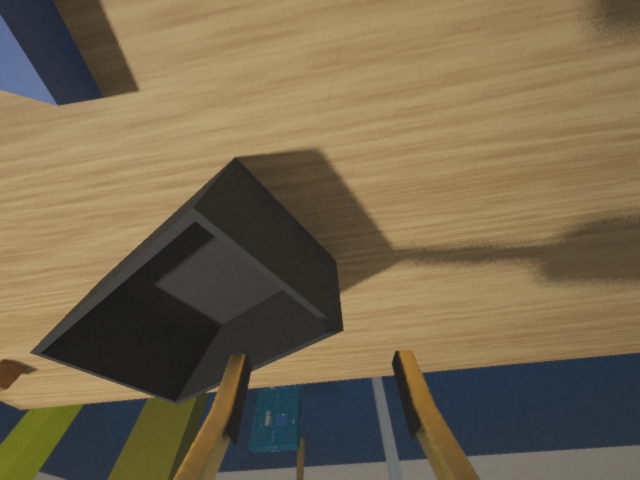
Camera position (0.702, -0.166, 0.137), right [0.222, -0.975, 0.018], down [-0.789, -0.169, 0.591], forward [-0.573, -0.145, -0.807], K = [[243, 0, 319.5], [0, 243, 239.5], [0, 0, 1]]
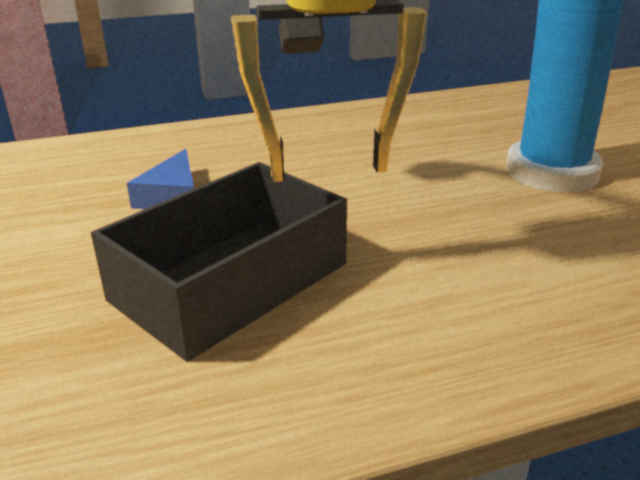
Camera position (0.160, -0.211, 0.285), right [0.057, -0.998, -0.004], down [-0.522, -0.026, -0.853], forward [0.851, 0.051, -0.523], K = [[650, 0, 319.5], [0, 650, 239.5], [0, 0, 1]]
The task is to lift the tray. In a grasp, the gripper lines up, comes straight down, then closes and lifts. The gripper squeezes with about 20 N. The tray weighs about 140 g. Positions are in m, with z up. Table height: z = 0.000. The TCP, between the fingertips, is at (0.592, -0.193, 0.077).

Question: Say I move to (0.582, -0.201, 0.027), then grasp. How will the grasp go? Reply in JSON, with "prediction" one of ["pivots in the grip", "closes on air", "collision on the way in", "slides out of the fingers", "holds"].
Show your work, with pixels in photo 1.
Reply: Open fingertips: (277, 294) and (379, 291)
Their height above the table: 0.027 m
Way in: clear.
The fingers overlap it by 0.032 m from their tips.
Width at the pads: 0.018 m
Once gripped, the pads press on it about 20° from head-on.
Weight: about 140 g
Center of mass: (205, 293), 0.082 m horizontally from the middle of where it's gripped
The pads can hold that.
Answer: {"prediction": "holds"}
